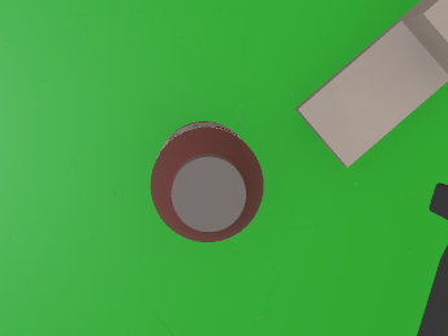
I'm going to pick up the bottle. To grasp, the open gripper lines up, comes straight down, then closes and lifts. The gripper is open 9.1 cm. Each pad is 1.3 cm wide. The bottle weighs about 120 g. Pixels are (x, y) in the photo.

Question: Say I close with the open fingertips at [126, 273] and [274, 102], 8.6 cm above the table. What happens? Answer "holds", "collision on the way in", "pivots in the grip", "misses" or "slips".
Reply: holds
